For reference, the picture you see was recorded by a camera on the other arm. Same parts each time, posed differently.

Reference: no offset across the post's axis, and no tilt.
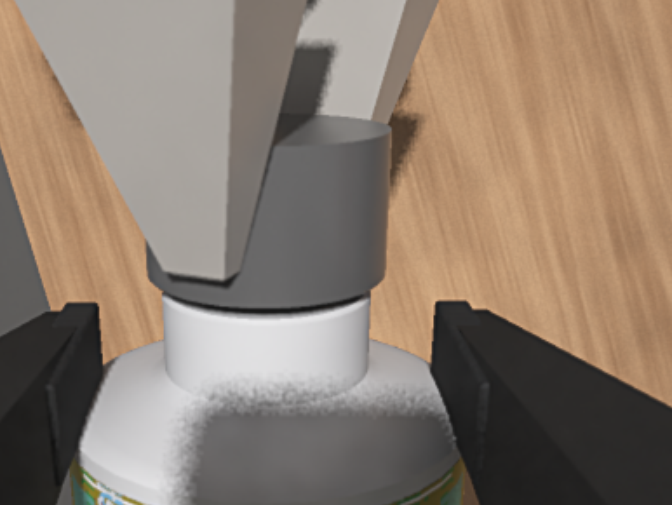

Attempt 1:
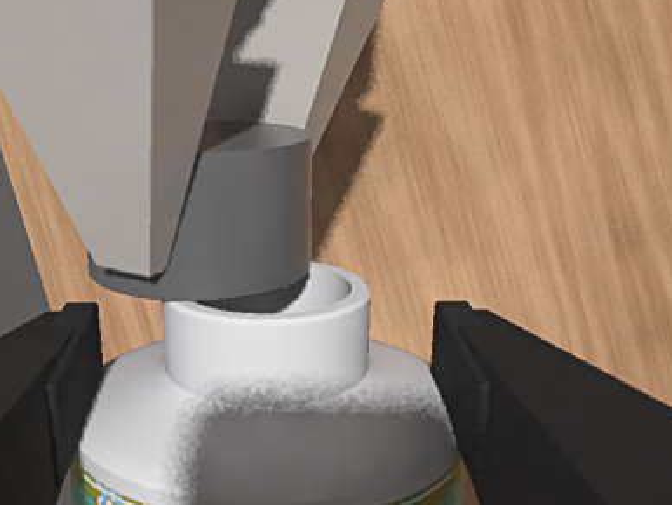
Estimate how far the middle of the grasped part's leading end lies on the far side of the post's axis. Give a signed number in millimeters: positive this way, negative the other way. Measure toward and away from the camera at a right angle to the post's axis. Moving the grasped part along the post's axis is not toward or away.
+11.6
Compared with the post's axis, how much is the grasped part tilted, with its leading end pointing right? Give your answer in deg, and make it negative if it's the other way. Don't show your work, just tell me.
0.0
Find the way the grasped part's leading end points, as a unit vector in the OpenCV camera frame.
[0.01, 0.94, 0.33]

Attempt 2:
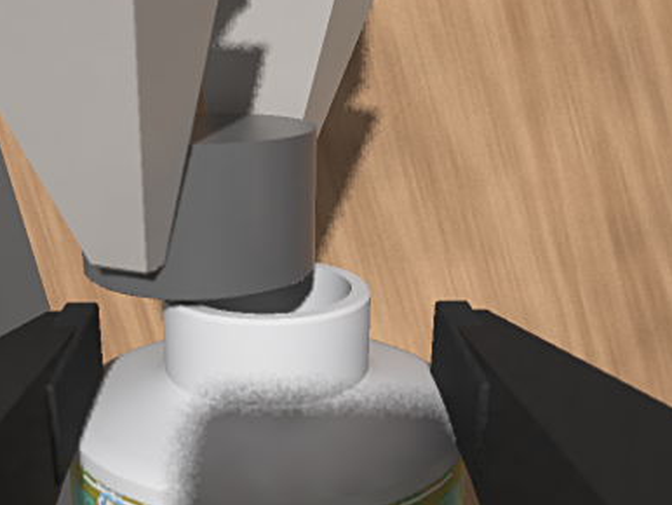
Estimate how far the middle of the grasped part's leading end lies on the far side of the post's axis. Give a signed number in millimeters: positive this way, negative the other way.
+5.5
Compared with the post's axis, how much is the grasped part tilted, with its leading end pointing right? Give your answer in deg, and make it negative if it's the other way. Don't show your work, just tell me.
0.0
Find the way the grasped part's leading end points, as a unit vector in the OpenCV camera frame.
[0.01, 0.94, 0.33]

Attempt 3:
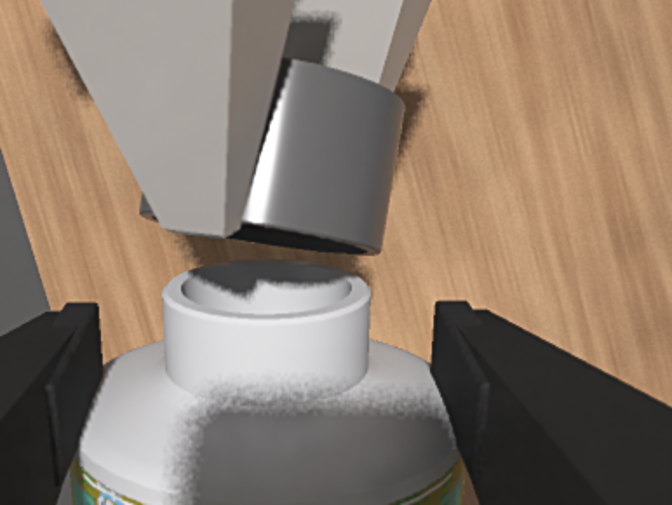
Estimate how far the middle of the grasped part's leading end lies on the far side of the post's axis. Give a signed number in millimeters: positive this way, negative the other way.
-2.0
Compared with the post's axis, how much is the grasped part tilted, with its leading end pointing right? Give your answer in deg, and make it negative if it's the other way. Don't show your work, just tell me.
-9.5
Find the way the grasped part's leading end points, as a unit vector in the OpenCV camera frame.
[-0.16, 0.99, 0.01]

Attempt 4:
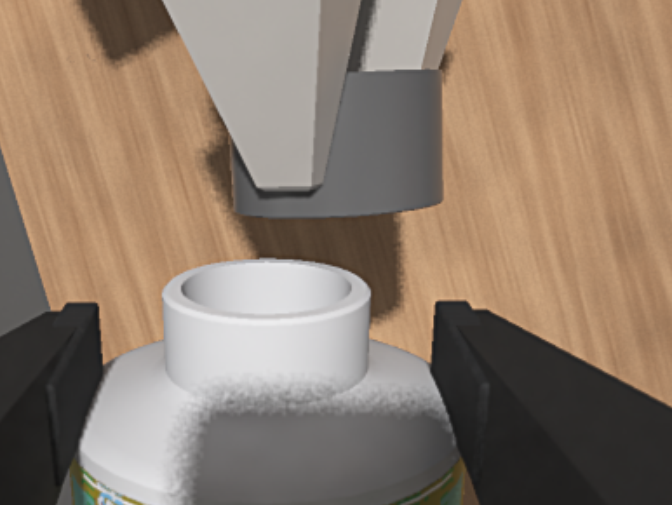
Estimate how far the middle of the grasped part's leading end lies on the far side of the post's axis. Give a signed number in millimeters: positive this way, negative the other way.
+24.7
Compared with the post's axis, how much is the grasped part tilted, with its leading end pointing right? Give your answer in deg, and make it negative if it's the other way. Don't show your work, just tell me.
+3.3
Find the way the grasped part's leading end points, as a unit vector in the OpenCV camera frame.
[0.06, 0.97, 0.22]

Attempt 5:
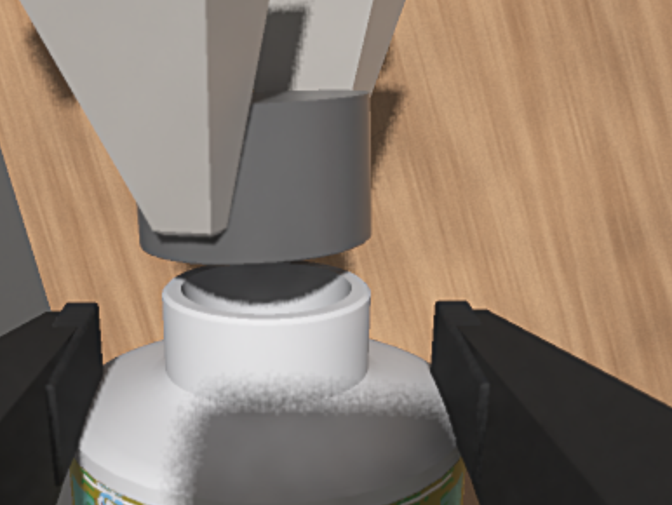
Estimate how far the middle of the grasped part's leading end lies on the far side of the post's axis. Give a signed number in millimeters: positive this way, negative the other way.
+5.9
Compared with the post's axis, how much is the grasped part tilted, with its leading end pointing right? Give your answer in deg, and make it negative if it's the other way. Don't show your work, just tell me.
+2.4
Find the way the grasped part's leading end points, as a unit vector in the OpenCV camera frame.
[0.05, 0.96, 0.29]

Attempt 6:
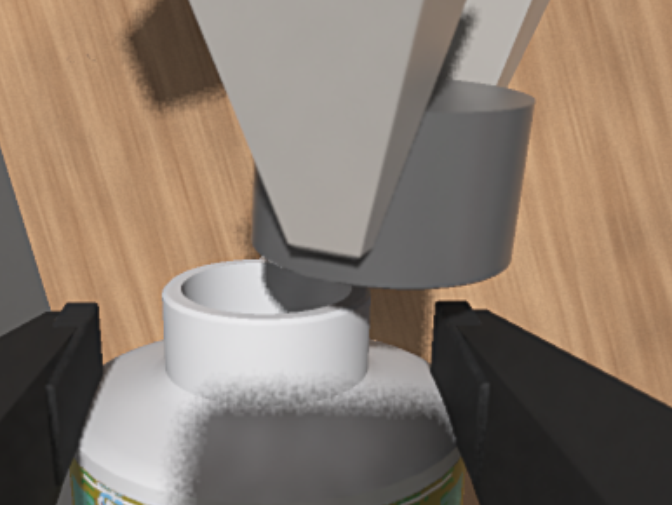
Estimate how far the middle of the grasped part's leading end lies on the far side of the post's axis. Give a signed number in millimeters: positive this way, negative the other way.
-8.2
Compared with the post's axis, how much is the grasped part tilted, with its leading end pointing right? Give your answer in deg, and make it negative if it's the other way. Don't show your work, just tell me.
-2.6
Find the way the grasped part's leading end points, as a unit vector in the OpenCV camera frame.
[-0.04, 0.93, 0.37]

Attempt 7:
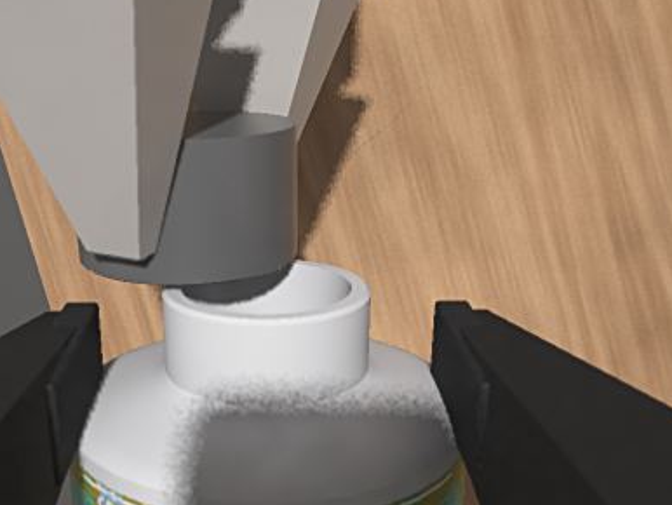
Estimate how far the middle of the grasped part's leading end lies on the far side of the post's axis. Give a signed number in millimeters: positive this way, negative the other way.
+15.7
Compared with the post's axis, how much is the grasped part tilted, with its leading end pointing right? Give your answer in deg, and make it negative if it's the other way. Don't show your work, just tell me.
+0.3
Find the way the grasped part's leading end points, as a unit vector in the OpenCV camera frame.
[0.01, 0.94, 0.33]
